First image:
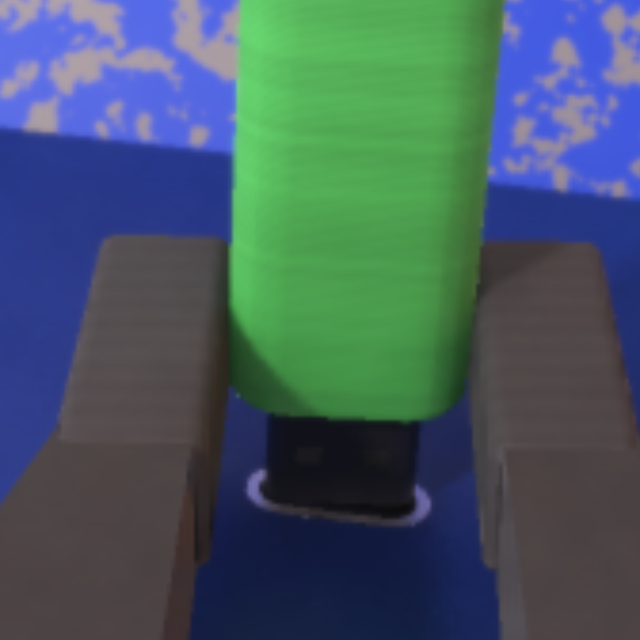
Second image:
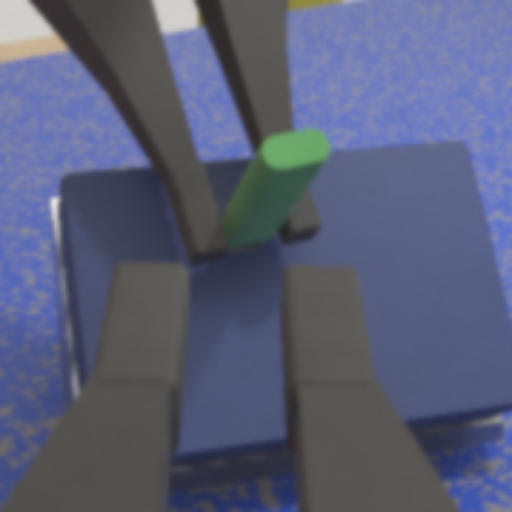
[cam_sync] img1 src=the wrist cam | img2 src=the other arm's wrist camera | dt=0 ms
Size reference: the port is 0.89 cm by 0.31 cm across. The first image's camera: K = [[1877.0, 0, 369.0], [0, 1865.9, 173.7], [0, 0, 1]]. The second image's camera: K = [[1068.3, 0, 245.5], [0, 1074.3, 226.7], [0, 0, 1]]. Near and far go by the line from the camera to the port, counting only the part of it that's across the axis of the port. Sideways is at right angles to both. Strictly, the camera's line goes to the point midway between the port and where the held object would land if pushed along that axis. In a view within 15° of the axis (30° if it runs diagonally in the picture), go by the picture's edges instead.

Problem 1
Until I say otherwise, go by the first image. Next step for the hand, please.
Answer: Turn the held plug 8° clockwise, as seen from its tail end. Then push it straight in.
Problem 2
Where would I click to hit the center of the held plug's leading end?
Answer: (339,493)
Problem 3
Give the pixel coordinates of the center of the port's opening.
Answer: (338,495)
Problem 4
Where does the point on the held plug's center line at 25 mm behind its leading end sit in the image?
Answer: (367,81)
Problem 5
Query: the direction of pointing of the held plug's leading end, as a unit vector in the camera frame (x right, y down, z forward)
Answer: [-0.06, 0.89, 0.44]
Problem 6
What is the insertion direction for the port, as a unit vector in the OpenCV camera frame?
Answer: [-0.06, 0.89, 0.44]
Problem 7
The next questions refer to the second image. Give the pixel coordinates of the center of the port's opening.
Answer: (240,240)
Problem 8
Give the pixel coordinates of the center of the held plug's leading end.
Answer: (240,240)
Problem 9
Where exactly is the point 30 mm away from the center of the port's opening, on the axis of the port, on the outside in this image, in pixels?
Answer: (272,188)
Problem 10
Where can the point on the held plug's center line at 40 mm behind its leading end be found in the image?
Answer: (284,167)
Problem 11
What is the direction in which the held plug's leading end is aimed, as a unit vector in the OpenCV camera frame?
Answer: [-0.20, 0.33, 0.92]
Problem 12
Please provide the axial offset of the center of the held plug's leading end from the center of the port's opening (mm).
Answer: 0.2 mm
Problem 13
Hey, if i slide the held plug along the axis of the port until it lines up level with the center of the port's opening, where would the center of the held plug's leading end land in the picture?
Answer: (240,240)
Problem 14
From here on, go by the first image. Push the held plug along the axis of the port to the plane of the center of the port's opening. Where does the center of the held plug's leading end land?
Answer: (339,495)
